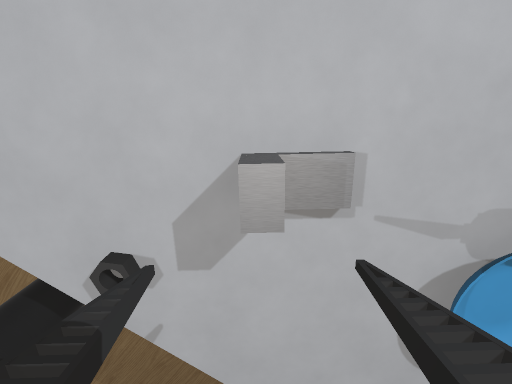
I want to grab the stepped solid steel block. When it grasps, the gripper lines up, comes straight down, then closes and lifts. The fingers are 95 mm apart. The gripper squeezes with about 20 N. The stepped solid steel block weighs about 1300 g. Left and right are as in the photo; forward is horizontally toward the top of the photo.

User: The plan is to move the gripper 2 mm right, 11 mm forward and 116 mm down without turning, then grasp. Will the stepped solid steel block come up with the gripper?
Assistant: Yes.

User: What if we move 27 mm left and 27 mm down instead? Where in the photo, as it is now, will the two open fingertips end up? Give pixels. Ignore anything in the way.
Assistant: (124, 242) and (289, 238)

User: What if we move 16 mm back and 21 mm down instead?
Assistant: (171, 273) and (337, 268)
